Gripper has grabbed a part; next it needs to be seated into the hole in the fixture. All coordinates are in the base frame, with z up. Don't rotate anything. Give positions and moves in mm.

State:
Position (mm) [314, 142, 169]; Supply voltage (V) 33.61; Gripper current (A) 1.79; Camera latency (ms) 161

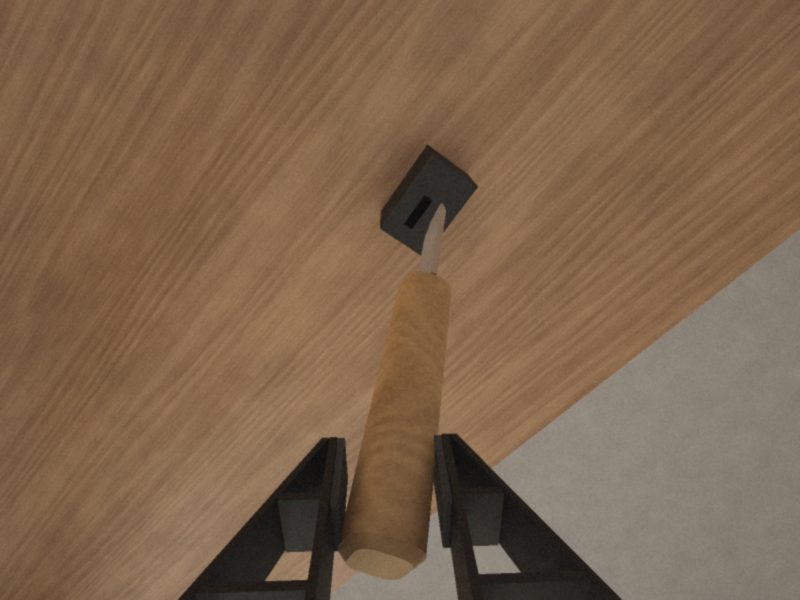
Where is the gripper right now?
[314, 142, 169]
